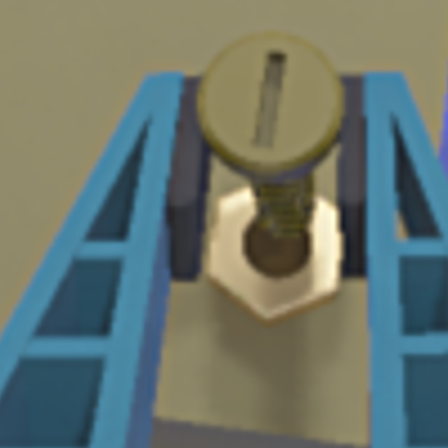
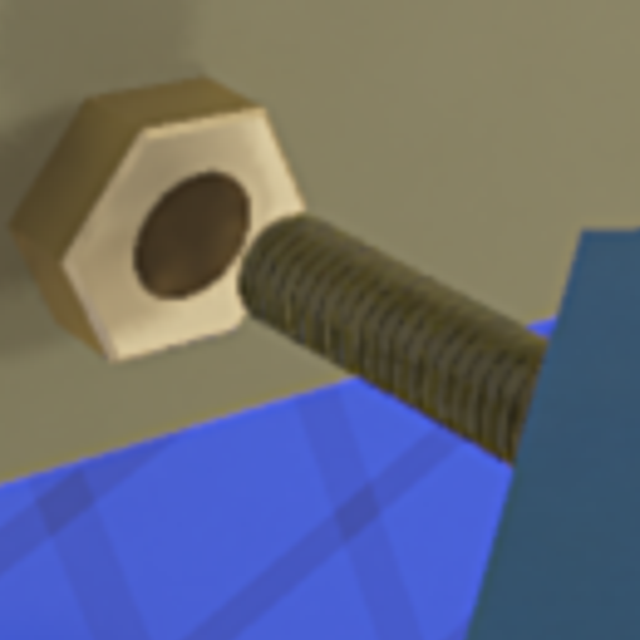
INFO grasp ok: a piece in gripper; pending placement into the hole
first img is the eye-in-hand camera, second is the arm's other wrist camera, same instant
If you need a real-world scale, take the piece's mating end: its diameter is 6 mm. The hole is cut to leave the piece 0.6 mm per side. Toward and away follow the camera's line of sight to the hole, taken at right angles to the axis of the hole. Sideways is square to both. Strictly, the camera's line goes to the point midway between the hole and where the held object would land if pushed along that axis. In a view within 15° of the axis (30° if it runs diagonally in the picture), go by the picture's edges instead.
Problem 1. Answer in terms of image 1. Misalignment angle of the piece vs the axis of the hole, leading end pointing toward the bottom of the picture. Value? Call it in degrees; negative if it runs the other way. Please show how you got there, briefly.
Leading end at (286, 208)
30 mm back along its center line: (274, 129)
If it were straight, that would be at (289, 129)
The difference has a component of 0.3 px toward the top of the picture
At about 11.83 px/mm, that's 0.3 / 11.83 = 0.0 mm
Its rear end leans asin(0.0 / 30) = 0° that way
So: 0
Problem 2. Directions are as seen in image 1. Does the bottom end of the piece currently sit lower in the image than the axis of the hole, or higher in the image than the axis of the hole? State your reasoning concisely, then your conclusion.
Leading end at (286, 208), hole at (277, 243)
Gap along the axis ≈ 4.7 mm
Pushed straight in, it lands at (286, 219)
Its miss has a component of 24.1 px toward the top of the picture
Scale that way ≈ 10.1 px/mm
Offset = 24.1 / 10.1 = 2.4 mm
So: Higher
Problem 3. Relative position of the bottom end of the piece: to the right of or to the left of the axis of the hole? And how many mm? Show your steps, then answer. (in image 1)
Leading end at (286, 208), hole at (277, 243)
Gap along the axis ≈ 4.7 mm
Pushed straight in, it lands at (286, 219)
Its miss has a component of 8.4 px to the right
Scale that way ≈ 10.29 px/mm
Offset = 8.4 / 10.29 = 0.8 mm
So: Right, 0.8 mm
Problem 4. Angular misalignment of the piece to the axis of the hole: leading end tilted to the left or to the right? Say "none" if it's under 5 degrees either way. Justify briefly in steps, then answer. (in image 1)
Leading end at (286, 208)
30 mm back along its center line: (274, 129)
If it were straight, that would be at (289, 129)
The difference has a component of 14.7 px to the left
At about 12.21 px/mm, that's 14.7 / 12.21 = 1.2 mm
Its rear end leans asin(1.2 / 30) = 2° that way, so its leading end points to the right
So: none
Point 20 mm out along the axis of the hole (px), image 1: (278, 197)
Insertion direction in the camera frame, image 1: [-0.04, 0.29, 0.96]
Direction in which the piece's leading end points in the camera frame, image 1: [0.00, 0.29, 0.96]
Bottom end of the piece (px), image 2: (281, 265)
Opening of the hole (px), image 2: (193, 235)
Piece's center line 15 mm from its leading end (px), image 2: (455, 361)
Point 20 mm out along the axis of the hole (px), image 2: (420, 378)
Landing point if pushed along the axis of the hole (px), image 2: (233, 235)
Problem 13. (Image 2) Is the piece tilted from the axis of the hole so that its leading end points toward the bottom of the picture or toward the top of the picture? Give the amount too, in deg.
Down, 2 degrees
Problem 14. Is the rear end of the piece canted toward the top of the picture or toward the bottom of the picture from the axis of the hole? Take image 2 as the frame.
Up
